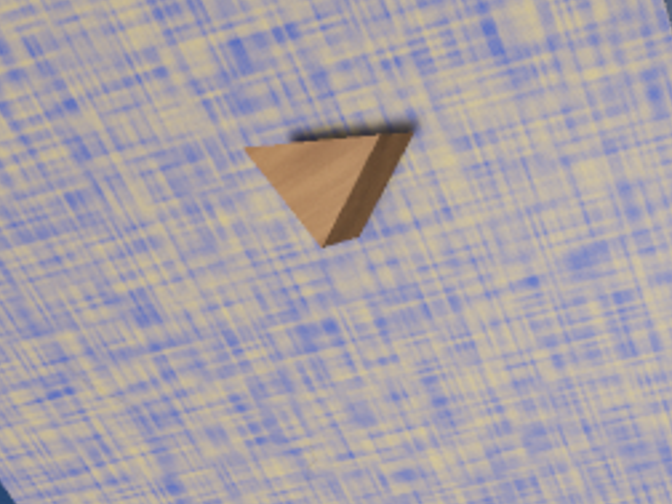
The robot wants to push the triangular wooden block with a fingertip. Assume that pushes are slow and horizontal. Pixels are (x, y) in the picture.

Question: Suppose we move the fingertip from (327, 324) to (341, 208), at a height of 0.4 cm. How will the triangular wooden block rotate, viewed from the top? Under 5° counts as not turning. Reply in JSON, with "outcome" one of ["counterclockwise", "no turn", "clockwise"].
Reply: {"outcome": "counterclockwise"}
